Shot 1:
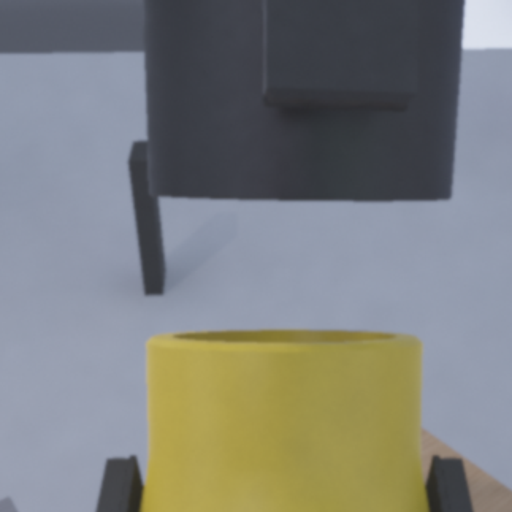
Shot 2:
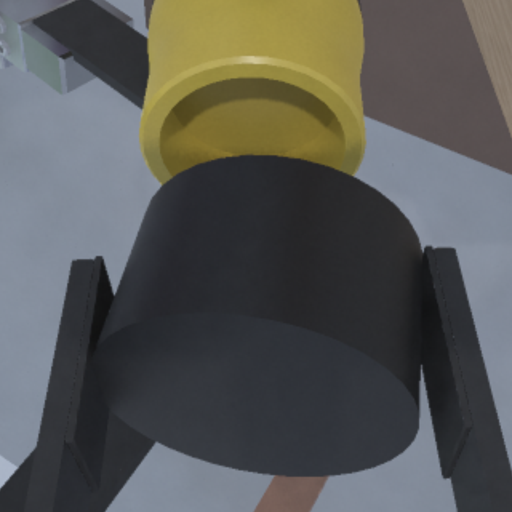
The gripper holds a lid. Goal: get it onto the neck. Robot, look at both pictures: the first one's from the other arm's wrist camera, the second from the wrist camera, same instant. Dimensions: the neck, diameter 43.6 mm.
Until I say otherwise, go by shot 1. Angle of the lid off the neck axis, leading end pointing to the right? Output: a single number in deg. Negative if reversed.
-1
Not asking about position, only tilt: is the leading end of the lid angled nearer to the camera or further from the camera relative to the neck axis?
Further
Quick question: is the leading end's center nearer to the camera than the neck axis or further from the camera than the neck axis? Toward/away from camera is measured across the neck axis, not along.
Further
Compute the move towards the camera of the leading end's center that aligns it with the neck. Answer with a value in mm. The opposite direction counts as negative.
5.8
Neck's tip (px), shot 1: (284, 335)
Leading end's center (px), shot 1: (300, 197)
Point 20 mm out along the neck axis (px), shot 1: (284, 208)
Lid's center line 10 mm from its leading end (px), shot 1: (301, 132)
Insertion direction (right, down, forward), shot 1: [0.00, 0.99, 0.12]
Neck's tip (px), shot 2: (252, 150)
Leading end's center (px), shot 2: (280, 254)
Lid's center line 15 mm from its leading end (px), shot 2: (266, 327)
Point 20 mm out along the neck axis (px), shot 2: (249, 231)
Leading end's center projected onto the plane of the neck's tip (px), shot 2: (280, 162)
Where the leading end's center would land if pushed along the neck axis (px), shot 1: (299, 333)
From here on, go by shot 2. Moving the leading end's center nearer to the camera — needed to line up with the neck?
Yes
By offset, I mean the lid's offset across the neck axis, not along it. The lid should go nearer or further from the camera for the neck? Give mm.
Nearer, 3.2 mm.
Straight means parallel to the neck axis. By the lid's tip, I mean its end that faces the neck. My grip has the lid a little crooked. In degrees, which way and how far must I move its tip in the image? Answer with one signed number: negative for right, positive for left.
9°
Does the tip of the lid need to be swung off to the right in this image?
No.
